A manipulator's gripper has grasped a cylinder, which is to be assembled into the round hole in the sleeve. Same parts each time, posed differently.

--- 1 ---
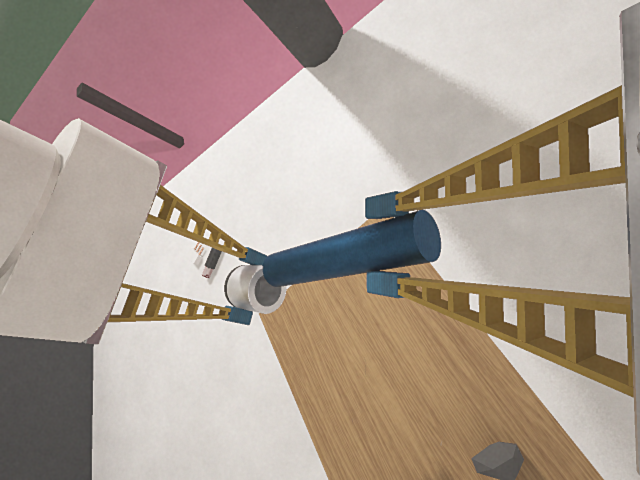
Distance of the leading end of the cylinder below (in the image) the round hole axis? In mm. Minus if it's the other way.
-13.6
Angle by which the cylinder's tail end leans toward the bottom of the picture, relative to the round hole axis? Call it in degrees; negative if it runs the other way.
-9
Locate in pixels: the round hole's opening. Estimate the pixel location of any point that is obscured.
(268, 289)
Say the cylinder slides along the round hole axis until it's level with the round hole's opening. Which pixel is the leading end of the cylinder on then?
(265, 269)
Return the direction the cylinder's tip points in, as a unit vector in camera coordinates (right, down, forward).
[-0.68, 0.20, 0.71]

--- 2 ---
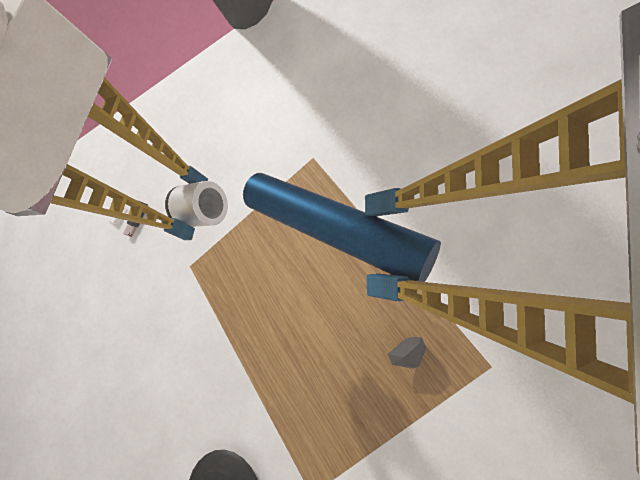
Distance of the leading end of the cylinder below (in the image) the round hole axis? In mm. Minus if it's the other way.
-4.1
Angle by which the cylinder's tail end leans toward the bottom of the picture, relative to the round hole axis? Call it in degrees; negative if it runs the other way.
+23
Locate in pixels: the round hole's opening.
(211, 203)
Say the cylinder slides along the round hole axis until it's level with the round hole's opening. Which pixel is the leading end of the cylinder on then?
(194, 199)
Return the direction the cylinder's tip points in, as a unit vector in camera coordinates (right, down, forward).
[-0.79, -0.37, 0.48]

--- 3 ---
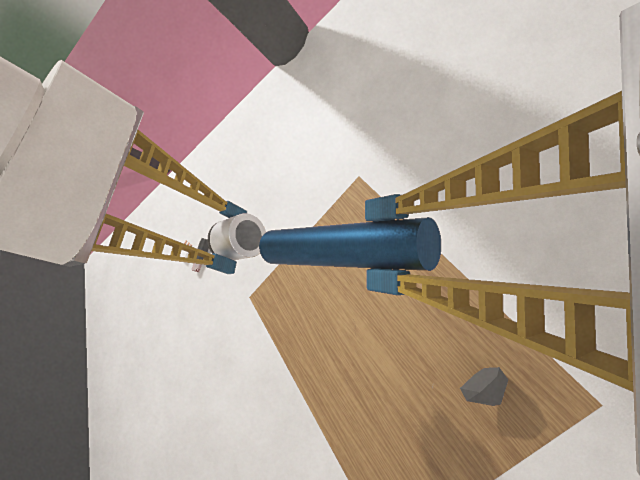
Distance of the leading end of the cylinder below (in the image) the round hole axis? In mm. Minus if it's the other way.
+11.5
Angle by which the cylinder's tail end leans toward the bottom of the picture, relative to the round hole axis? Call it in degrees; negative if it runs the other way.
+6
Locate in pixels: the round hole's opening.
(248, 235)
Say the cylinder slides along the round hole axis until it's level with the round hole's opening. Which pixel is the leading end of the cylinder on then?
(247, 252)
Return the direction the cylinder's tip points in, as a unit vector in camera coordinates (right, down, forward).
[-0.71, 0.03, 0.71]

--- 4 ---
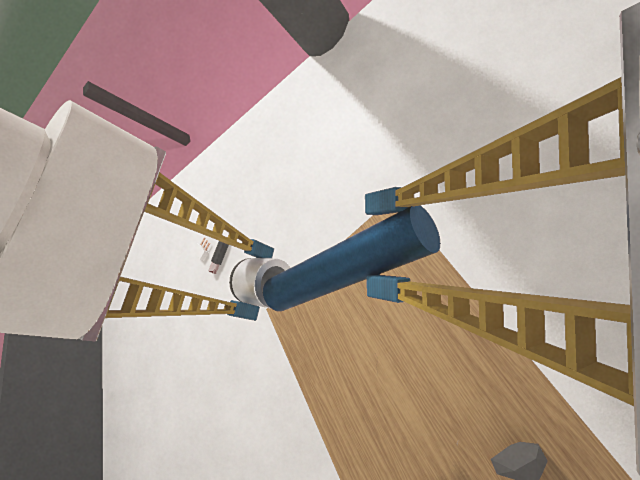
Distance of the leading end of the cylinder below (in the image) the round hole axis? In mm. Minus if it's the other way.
+6.4
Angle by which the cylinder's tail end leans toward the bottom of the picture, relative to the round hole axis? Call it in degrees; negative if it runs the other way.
-20
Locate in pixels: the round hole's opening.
(275, 283)
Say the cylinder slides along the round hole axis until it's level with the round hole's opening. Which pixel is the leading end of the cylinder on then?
(274, 293)
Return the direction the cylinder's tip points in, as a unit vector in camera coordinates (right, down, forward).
[-0.66, 0.37, 0.65]

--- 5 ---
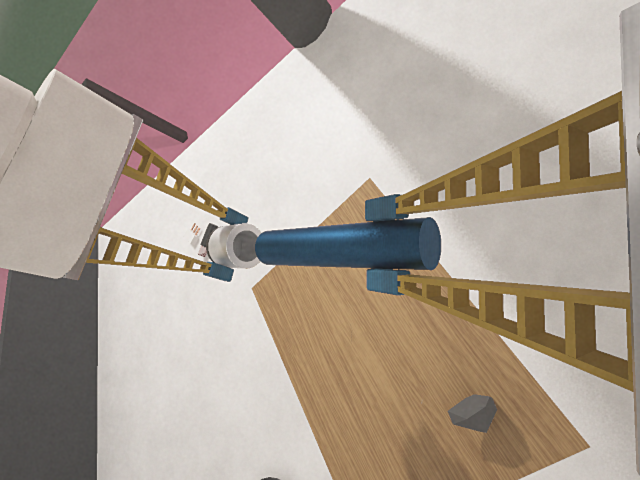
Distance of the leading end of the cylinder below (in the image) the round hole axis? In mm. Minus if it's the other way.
+1.5
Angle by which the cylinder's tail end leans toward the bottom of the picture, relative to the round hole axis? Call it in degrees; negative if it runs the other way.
0
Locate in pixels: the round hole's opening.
(247, 246)
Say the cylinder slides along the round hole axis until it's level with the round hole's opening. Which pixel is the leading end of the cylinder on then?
(245, 248)
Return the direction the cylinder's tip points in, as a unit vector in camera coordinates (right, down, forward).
[-0.74, 0.03, 0.68]

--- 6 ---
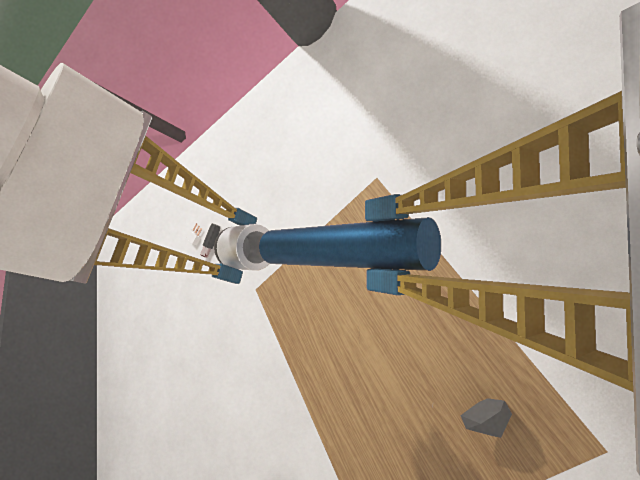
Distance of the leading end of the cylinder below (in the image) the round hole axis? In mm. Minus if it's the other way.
0.0
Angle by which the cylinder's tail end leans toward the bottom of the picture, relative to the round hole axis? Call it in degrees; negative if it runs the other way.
0
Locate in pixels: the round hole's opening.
(257, 247)
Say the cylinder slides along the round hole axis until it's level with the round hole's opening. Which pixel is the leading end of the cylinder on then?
(257, 247)
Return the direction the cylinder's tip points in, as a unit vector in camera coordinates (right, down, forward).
[-0.71, 0.03, 0.71]

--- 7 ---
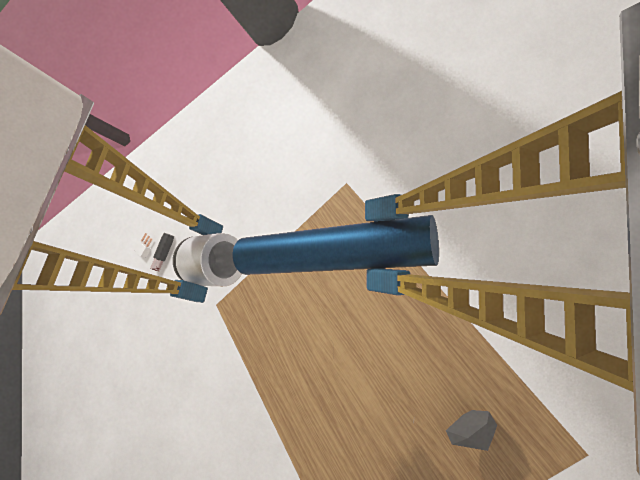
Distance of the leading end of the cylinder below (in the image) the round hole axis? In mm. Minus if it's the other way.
-1.7
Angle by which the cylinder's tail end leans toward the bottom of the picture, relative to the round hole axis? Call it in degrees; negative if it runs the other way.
-2
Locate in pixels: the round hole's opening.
(224, 259)
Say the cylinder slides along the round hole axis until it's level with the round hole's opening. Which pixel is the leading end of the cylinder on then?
(232, 256)
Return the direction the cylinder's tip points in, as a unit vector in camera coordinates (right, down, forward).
[-0.88, 0.09, 0.47]

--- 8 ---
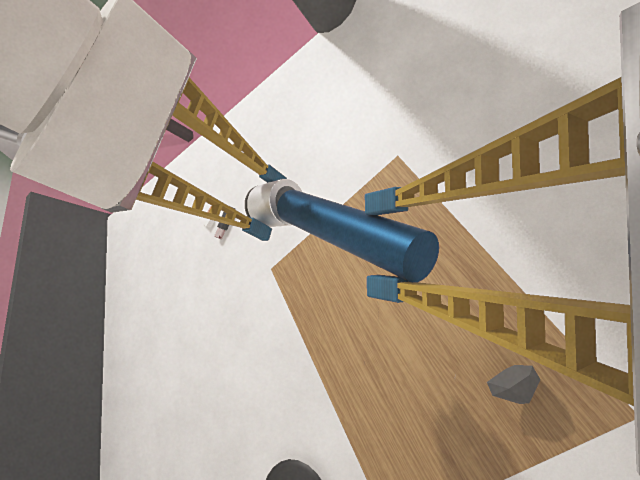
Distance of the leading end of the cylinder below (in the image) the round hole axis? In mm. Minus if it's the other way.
+3.2
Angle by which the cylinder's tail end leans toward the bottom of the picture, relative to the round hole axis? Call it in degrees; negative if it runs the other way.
+15
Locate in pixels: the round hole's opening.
(288, 202)
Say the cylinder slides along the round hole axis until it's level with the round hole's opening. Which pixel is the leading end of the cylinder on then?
(284, 207)
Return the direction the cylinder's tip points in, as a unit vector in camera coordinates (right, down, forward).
[-0.56, -0.28, 0.78]
